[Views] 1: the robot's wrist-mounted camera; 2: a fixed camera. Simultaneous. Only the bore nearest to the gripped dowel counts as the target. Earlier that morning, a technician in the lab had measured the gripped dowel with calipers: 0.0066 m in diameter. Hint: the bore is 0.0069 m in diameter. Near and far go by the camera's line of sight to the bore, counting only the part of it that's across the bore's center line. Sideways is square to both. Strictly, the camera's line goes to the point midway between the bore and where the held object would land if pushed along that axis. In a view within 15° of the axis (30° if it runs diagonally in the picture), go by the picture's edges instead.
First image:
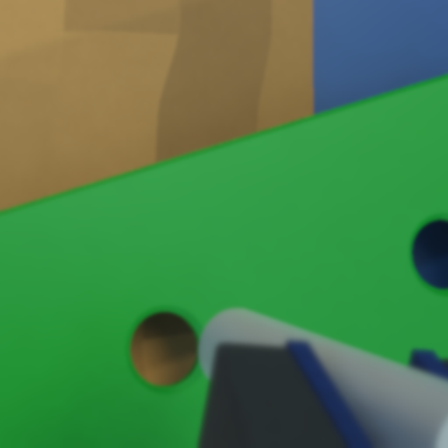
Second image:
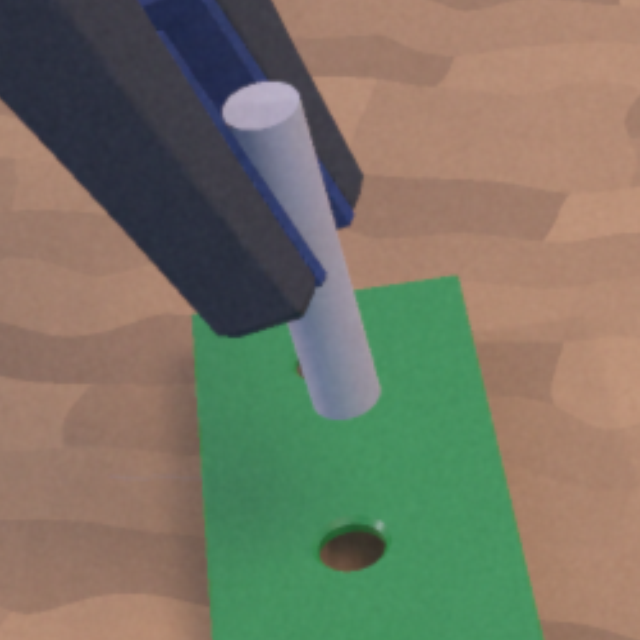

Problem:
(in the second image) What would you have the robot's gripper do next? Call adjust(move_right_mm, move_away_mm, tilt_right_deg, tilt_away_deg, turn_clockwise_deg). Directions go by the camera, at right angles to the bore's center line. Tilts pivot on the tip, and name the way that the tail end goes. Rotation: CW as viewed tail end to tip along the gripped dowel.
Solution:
adjust(-1.7, 0.8, 6, 4, 0)
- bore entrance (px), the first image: (167, 349)
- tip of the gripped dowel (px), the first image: (236, 349)
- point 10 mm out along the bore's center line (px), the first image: (197, 360)
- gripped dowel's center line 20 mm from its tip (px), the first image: (357, 402)
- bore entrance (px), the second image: (351, 542)
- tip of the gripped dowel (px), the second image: (346, 394)
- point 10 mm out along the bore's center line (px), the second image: (339, 470)
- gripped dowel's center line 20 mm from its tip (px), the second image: (299, 237)
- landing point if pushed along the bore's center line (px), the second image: (369, 545)
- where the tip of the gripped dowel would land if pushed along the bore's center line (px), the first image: (169, 329)
